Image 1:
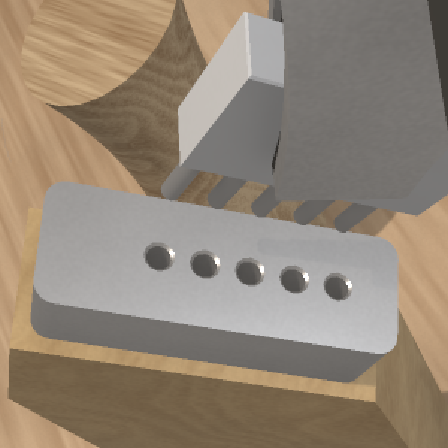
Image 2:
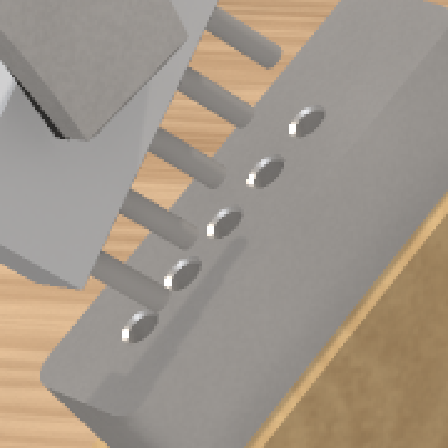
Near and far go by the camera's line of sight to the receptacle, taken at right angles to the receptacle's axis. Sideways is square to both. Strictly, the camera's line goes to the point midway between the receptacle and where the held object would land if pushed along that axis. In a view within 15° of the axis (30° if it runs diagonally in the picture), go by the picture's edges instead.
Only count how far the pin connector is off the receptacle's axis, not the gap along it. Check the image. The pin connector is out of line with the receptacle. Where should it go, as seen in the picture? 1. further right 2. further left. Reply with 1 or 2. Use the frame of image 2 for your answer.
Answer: 2

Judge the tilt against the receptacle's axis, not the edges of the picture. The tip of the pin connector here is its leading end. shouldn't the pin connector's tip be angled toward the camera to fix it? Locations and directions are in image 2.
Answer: yes

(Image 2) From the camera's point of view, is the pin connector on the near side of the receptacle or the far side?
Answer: The near side.

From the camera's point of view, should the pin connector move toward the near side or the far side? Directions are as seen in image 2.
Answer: Toward the far side.

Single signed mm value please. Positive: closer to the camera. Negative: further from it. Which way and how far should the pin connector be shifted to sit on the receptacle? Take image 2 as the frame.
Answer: -6

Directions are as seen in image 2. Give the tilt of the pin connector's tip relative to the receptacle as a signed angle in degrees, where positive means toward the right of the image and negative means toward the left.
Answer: +12°

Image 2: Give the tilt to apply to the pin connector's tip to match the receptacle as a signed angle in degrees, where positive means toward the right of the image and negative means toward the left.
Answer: -12°

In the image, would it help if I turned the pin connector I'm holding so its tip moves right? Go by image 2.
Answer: No

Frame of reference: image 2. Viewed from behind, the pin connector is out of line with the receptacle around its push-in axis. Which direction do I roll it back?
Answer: Clockwise
